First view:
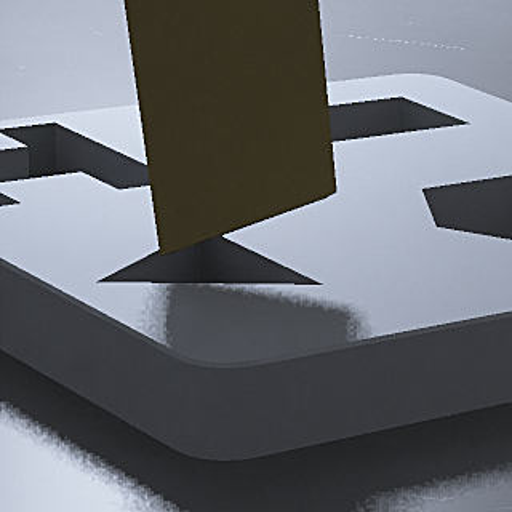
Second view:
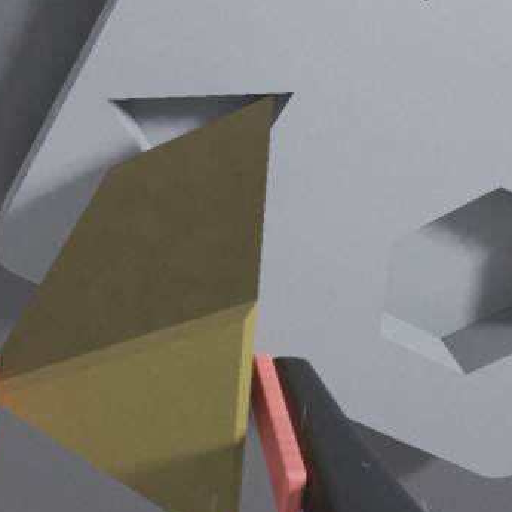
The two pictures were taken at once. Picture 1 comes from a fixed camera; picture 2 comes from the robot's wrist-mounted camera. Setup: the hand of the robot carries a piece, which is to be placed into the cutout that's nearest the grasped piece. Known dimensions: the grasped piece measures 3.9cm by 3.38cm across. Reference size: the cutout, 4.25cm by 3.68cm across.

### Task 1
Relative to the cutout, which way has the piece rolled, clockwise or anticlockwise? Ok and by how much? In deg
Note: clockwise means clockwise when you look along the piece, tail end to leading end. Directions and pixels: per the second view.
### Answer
28 degrees anticlockwise
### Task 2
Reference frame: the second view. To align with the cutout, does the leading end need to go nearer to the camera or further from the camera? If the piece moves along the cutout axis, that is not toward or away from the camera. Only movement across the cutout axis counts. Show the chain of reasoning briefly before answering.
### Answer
The second view: leading end at (212, 174), cutout at (200, 146)
The first view: leading end at (219, 206), cutout at (208, 263)
Let g be the gap along the axis, d the offset away from the second view's camera, and s the offset to the right in the second view
s ≈ 0.8 mm
In the second view it looks 6.6 mm out along the axis: 0.41 g + 0.91 d - 0.01 s = 6.6
In the first view it looks 11.1 mm out along the axis: 0.95 g - 0.06 d + 0.29 s = 11.1
Solving: g = 11.6 mm, d = 2.0 mm
So: Nearer
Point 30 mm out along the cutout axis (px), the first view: (207, 112)
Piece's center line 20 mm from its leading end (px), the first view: (208, 112)
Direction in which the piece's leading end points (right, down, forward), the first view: [-0.02, 0.79, 0.61]
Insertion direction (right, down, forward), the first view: [-0.09, 0.91, 0.41]
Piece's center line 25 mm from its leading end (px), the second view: (197, 233)
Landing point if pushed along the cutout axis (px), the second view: (205, 153)
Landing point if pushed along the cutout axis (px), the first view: (219, 263)
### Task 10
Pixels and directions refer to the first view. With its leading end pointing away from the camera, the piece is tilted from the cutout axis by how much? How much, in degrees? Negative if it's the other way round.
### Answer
12
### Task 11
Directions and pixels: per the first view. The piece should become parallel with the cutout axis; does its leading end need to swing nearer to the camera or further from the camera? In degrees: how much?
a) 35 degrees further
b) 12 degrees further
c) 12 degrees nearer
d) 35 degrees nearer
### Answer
c
